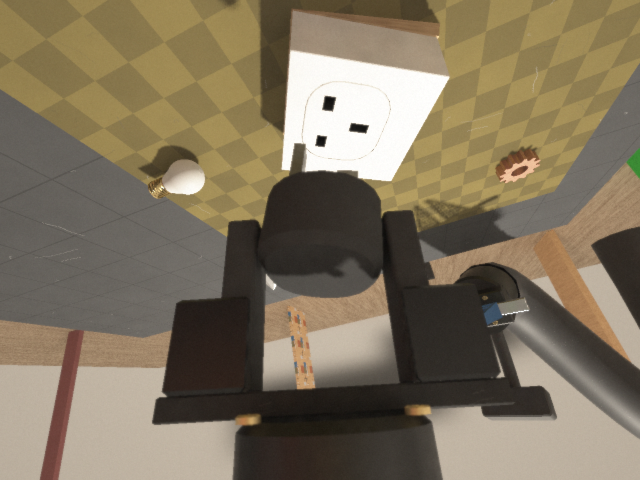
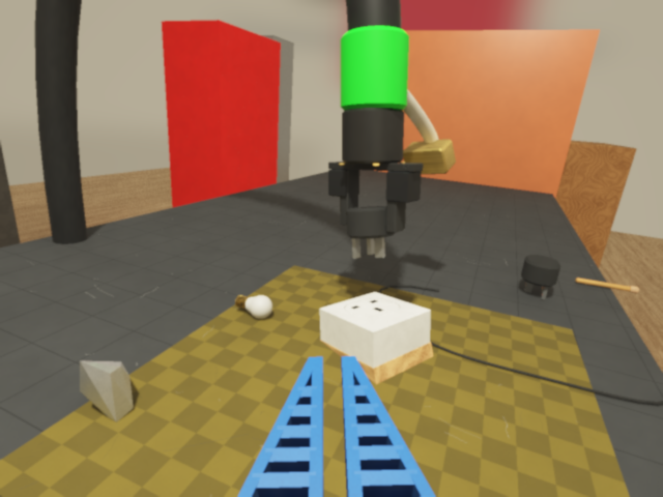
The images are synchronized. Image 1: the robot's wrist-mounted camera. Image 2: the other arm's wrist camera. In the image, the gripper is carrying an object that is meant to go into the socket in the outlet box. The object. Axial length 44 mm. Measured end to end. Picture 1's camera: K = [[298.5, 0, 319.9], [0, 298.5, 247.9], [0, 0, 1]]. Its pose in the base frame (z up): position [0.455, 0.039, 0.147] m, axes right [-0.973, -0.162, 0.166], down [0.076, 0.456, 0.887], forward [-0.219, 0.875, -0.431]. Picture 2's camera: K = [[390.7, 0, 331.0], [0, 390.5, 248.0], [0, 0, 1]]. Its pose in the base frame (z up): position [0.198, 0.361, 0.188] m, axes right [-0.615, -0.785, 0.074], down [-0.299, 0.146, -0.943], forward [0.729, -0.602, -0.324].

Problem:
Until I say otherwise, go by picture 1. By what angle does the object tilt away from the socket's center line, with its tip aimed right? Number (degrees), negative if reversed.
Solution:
4
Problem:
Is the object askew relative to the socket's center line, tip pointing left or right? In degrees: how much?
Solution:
right, 4 degrees
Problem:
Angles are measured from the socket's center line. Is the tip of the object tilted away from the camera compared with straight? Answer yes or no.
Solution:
yes
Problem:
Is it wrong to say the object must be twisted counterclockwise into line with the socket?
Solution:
Yes
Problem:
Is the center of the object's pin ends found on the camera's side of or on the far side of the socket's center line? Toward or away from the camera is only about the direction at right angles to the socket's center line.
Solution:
camera's side
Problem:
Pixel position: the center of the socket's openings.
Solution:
(343, 126)
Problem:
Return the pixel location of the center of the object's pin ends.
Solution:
(328, 172)
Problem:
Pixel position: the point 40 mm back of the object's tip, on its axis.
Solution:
(320, 265)
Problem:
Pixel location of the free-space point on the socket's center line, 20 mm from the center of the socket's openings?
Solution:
(345, 156)
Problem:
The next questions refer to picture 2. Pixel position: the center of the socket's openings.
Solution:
(372, 307)
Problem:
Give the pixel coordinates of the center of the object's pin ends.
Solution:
(372, 256)
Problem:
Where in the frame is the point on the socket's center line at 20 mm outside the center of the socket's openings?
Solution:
(372, 284)
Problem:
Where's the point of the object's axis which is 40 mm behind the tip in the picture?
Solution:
(370, 211)
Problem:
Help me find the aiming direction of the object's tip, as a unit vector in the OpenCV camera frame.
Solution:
[0.06, 0.99, 0.12]
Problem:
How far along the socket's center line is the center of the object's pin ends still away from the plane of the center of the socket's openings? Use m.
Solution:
0.0411 m
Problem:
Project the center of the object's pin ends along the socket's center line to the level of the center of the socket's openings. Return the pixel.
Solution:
(373, 301)
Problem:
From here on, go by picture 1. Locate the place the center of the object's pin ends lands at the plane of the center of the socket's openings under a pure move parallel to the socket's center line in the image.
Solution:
(326, 101)
